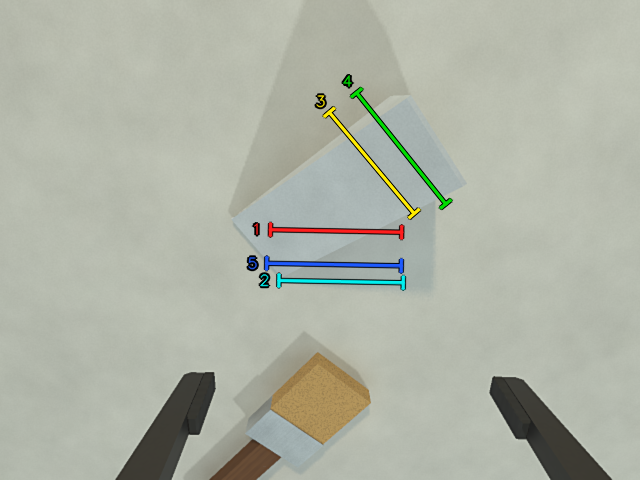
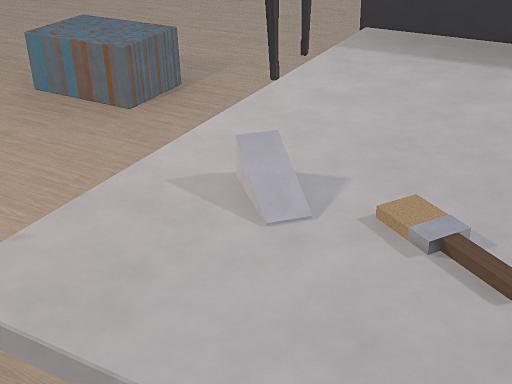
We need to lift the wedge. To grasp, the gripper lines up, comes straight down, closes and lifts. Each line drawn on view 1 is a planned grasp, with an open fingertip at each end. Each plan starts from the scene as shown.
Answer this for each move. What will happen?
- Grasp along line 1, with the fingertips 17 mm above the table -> It slips out of the fingers as they lift.
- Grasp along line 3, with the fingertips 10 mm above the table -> It's held firmly, and lifts cleanly.
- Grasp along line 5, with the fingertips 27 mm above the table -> The fingers miss it, and close on air.
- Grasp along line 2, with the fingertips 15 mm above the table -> The fingers miss it, and close on air.
